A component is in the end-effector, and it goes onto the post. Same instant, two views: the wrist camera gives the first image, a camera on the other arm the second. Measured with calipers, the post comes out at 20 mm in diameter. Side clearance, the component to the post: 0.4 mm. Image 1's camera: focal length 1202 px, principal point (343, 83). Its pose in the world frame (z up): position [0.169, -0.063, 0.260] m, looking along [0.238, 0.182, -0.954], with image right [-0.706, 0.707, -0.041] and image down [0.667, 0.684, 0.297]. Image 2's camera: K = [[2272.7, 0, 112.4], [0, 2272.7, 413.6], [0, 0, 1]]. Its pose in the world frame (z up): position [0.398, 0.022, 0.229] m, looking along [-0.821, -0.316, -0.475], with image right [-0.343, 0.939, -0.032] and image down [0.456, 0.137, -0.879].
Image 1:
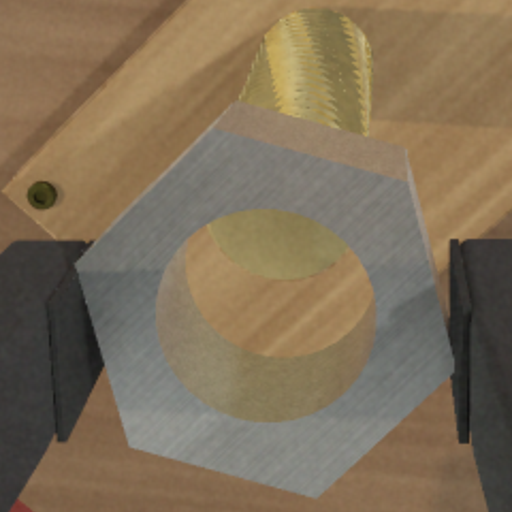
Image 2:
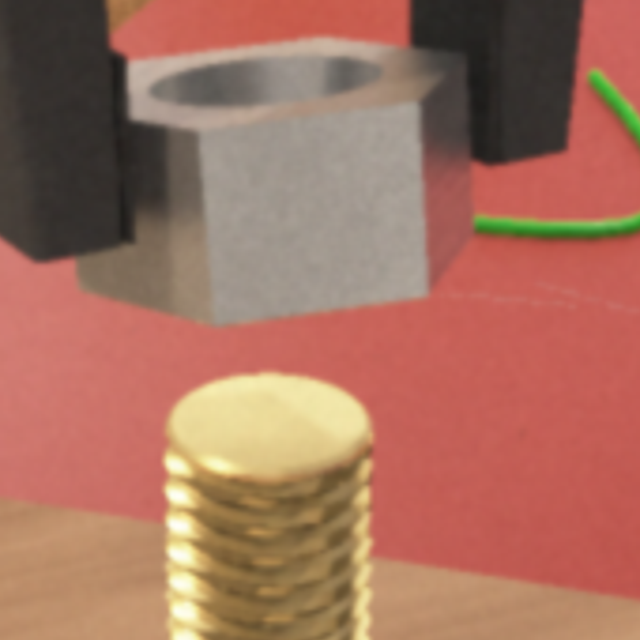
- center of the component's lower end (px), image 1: (281, 264)
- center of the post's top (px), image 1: (282, 211)
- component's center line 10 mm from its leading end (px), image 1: (272, 293)
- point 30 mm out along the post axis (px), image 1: (254, 335)
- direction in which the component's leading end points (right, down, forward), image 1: [0.04, -0.14, 0.99]
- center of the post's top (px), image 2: (268, 419)
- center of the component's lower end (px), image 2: (278, 264)
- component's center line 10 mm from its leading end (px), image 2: (270, 157)
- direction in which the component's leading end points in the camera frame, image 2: [0.09, 0.94, 0.34]
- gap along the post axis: 15 mm
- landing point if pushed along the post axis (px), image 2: (278, 414)
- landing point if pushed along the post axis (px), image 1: (293, 207)
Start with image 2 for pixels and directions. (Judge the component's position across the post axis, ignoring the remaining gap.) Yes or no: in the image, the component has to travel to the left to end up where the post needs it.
Yes
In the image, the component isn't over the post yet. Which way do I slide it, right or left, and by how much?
Left, 1 mm
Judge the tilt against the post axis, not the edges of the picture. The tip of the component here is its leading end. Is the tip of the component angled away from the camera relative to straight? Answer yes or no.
no
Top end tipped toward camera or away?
away
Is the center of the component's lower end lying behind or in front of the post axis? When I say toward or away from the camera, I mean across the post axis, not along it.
behind
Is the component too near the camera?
No
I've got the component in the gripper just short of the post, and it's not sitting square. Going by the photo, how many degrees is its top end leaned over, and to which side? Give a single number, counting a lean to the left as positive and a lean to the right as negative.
4°
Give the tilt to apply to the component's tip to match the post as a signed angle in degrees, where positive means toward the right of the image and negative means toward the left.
-4°
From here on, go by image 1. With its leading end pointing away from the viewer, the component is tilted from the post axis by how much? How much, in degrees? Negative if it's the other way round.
9
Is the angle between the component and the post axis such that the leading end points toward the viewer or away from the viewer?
away
